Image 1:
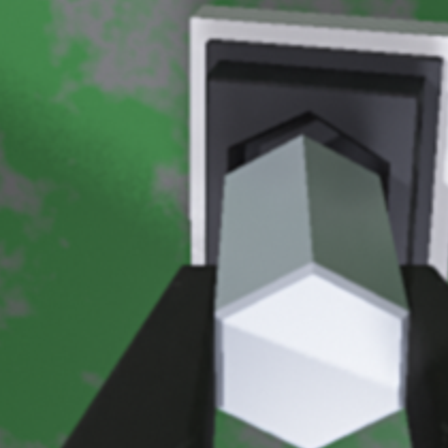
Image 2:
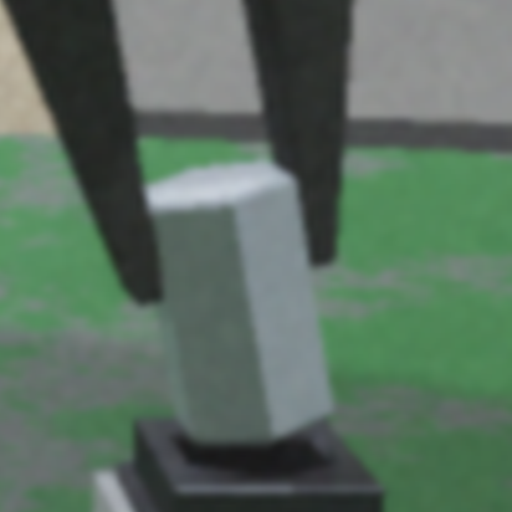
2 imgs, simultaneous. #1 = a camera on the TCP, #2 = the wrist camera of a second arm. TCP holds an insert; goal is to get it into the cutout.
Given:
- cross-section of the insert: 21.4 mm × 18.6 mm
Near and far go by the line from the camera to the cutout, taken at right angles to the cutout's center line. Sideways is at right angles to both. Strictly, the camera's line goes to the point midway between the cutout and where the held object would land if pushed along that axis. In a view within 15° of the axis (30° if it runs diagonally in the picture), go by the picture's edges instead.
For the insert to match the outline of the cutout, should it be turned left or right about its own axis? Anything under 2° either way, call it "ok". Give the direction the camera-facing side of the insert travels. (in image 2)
ok

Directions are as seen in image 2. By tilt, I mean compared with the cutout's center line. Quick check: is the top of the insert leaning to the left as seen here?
Yes.

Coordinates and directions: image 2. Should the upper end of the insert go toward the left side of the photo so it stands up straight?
No
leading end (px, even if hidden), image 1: x=301, y=213
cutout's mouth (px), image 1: x=306, y=198
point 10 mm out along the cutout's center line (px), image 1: x=291, y=232
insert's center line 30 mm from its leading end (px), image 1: x=310, y=344
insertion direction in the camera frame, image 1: [0.21, -0.33, 0.92]
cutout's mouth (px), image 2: x=253, y=449
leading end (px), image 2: x=253, y=419
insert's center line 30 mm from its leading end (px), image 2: x=216, y=208
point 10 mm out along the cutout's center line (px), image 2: x=256, y=379
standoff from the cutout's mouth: 4.3 mm
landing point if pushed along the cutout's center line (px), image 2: x=252, y=448
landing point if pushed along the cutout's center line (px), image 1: x=307, y=199
